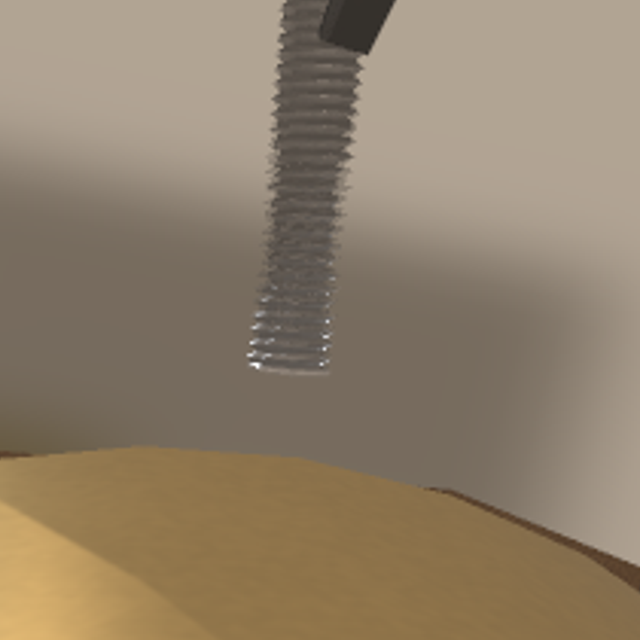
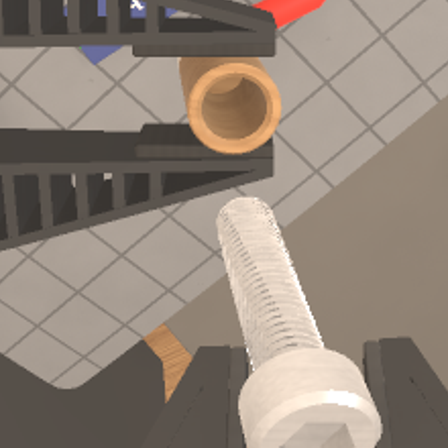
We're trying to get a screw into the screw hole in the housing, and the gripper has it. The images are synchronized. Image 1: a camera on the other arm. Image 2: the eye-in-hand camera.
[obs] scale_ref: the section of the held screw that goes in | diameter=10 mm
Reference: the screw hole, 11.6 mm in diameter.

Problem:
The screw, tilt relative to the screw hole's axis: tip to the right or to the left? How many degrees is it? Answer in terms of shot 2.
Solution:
0°
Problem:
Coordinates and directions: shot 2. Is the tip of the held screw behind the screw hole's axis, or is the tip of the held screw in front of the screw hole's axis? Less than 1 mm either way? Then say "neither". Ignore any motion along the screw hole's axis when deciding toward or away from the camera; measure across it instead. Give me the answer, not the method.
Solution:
behind
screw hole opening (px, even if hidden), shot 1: (144, 461)
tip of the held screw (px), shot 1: (288, 371)
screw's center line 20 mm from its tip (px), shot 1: (306, 194)
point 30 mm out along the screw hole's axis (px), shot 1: (147, 197)
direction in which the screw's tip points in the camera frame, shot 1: [-0.08, 0.98, 0.19]
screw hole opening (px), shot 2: (234, 110)
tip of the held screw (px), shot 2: (244, 220)
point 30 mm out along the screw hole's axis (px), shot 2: (258, 170)
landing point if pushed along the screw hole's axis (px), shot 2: (237, 196)
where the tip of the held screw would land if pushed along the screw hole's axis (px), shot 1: (285, 462)
